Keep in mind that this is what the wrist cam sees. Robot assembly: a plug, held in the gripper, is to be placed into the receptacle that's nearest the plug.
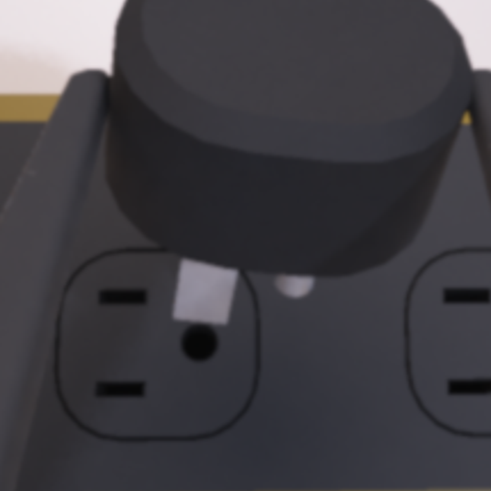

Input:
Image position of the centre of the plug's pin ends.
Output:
(245, 277)
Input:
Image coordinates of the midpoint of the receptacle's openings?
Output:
(157, 342)
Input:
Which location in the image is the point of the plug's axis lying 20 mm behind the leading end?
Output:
(268, 172)
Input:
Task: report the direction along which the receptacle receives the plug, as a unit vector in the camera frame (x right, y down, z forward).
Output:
[-0.06, 0.30, 0.95]
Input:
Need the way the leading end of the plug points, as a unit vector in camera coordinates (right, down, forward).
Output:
[-0.15, 0.72, 0.68]
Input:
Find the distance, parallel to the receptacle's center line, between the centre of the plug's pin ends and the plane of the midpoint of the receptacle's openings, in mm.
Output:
Can't tell exactly from nearly end-on: about 24 to 44 mm. A look from the side would help.
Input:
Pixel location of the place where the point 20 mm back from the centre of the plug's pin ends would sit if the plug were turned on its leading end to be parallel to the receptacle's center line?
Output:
(251, 257)
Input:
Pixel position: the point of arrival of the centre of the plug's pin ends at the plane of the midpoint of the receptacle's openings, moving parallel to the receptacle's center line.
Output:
(238, 300)
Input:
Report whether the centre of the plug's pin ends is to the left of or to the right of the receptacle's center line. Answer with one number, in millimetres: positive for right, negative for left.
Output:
11.4
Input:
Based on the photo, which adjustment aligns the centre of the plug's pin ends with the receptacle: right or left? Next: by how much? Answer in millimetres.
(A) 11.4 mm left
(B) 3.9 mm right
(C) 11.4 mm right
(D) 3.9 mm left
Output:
A
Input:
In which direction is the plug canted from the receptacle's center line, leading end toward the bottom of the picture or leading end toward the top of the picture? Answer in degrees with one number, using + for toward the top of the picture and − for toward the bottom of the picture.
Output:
-29
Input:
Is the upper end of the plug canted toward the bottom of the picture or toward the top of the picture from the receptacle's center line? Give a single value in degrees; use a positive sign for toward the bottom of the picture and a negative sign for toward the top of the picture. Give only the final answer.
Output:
-29
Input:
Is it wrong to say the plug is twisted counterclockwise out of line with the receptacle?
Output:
Yes
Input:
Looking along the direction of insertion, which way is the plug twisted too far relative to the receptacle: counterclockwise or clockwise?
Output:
clockwise
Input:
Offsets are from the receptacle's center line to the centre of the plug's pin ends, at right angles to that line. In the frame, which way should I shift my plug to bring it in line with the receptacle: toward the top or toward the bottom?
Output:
bottom
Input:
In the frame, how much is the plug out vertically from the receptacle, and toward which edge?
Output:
6.0 mm, toward the top edge
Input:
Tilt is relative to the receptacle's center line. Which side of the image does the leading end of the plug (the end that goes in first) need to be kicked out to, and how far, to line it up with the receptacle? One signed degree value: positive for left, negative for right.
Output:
-6°
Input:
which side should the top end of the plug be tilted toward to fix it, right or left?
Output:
left
